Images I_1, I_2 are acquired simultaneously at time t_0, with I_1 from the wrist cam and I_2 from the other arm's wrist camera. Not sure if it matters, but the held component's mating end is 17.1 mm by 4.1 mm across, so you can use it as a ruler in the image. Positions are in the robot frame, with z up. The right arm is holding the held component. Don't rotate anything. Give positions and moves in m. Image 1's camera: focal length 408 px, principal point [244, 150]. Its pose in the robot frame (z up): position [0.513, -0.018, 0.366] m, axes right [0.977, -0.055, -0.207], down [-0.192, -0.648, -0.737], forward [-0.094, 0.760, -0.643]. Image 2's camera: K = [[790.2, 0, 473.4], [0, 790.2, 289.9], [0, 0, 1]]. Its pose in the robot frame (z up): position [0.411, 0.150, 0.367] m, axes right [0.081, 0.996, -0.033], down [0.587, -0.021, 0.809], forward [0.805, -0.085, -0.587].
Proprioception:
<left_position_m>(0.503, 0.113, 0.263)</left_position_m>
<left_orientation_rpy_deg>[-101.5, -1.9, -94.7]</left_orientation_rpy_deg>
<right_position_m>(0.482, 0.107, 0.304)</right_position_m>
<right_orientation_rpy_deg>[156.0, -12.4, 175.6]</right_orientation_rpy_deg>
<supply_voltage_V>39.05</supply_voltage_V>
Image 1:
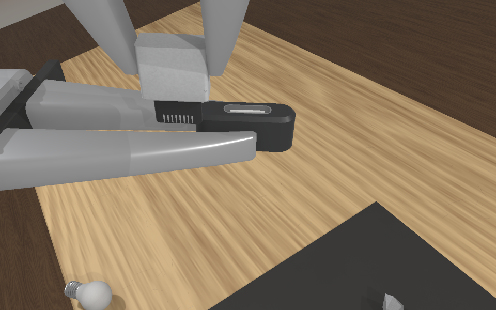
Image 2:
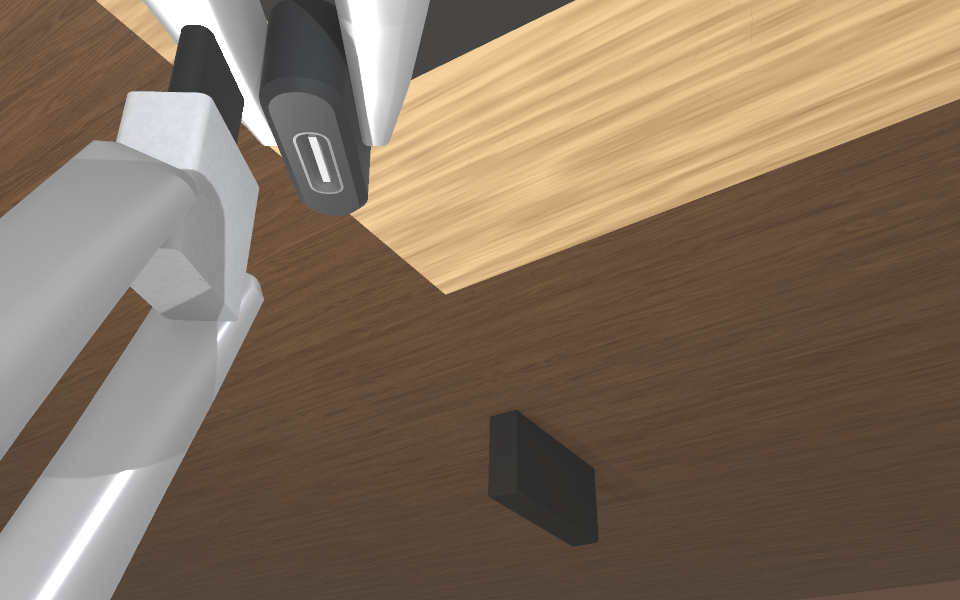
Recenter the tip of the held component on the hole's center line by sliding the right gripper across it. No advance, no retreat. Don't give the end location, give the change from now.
(0.025, 0.007, -0.006)
